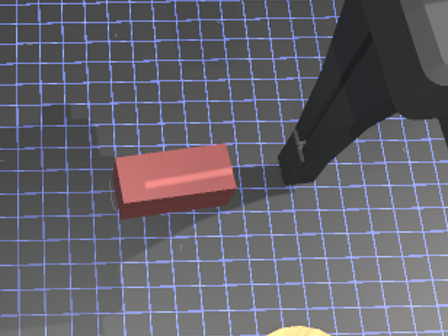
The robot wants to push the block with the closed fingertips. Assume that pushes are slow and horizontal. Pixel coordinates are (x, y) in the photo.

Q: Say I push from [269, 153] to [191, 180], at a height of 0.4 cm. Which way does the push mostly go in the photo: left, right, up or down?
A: left

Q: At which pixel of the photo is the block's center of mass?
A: [172, 181]

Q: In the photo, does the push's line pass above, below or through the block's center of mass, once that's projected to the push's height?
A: Through it

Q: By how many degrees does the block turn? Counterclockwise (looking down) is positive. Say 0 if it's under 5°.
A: 0
